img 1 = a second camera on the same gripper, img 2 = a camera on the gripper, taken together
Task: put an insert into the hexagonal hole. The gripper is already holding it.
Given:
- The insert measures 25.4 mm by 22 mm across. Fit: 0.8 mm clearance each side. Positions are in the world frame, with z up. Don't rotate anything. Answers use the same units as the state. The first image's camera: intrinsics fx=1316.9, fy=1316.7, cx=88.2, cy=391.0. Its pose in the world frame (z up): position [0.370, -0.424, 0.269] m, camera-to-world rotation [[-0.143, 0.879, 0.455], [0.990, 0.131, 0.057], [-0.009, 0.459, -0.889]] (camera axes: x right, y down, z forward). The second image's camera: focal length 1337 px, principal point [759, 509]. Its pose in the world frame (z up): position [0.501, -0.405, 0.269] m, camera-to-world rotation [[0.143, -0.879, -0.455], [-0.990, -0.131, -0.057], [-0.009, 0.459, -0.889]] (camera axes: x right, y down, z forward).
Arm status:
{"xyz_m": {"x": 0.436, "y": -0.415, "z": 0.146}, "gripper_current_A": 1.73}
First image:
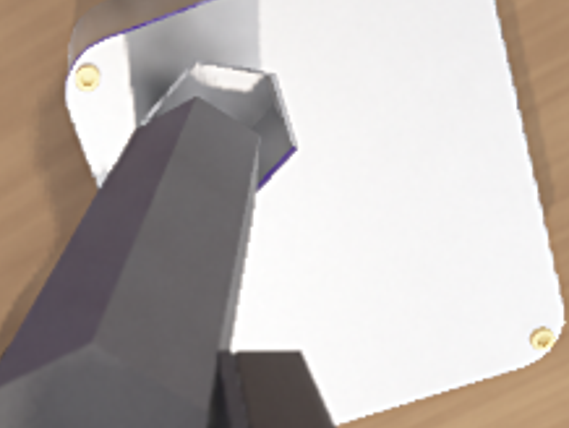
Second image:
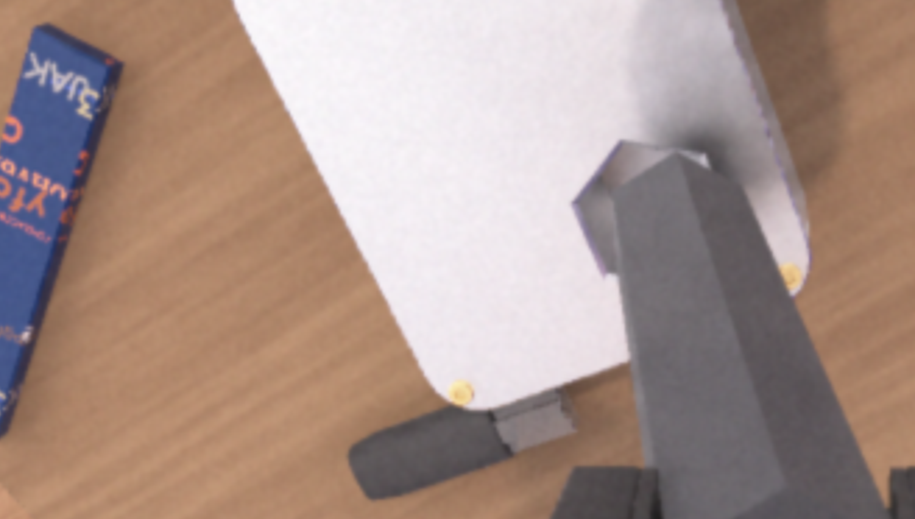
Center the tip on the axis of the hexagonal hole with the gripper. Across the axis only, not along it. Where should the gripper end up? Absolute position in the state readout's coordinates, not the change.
{"x": 0.433, "y": -0.410, "z": 0.146}
